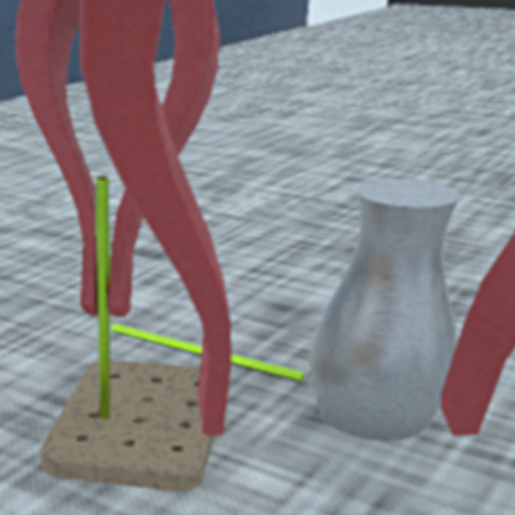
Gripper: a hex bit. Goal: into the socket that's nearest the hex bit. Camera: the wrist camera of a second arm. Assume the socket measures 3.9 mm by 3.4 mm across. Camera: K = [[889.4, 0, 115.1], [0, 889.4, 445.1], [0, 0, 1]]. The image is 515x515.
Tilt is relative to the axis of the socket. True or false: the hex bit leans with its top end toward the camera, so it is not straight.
True
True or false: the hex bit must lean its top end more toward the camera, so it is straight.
False
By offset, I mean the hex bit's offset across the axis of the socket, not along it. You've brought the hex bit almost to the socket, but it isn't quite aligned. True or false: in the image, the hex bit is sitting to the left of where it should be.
False
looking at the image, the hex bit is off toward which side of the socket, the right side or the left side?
the right side
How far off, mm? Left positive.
-3.1 mm
